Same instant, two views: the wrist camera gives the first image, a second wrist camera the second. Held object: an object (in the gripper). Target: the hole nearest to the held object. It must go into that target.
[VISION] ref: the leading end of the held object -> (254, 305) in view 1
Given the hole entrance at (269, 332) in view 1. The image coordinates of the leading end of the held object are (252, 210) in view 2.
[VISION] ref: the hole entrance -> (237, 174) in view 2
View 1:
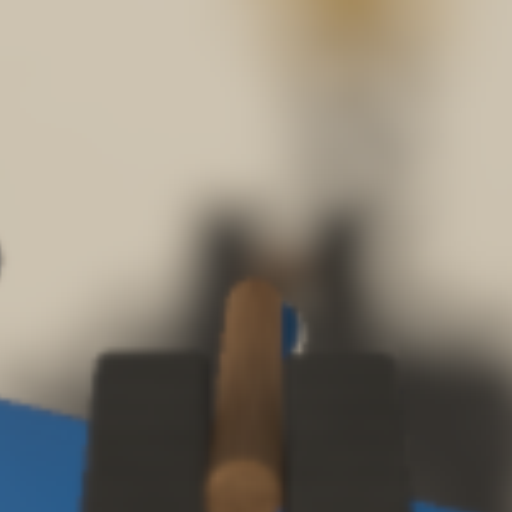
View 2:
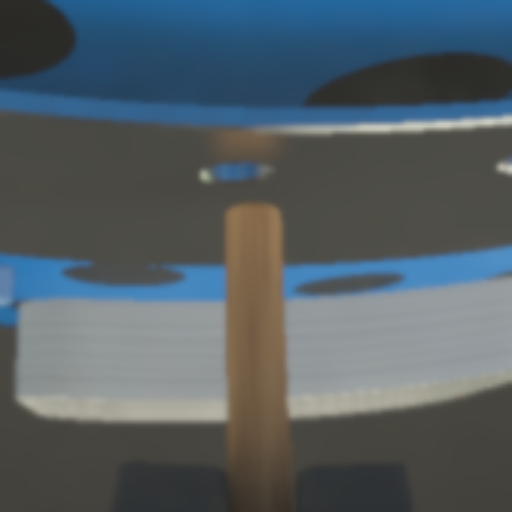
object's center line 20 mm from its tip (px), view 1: (250, 376)
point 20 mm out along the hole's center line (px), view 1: (258, 384)
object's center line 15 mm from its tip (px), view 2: (256, 350)
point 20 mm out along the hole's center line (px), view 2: (249, 369)
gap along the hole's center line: 0.0030 m
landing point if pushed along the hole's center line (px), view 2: (251, 182)
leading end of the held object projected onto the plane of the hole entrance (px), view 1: (256, 298)
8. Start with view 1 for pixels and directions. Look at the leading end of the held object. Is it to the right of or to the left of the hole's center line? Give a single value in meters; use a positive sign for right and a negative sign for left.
-0.0013
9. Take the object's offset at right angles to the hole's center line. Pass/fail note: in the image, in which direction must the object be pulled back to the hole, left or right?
Right
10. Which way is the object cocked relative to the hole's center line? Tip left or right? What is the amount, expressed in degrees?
2.2° left
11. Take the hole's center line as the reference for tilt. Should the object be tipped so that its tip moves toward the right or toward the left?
Its tip should move toward the right.
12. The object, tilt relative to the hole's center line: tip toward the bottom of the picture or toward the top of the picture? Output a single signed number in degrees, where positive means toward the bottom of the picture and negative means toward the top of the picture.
-5.3
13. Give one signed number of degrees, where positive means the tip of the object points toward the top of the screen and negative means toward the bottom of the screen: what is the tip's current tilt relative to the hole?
5.3
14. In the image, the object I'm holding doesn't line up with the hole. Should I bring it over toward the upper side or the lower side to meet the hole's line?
lower
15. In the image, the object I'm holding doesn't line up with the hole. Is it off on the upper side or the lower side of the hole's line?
upper
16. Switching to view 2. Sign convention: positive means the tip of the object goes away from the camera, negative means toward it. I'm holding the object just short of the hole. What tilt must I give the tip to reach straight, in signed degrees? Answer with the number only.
-5.3
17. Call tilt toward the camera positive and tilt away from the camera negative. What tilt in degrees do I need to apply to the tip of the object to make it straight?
+5.3°
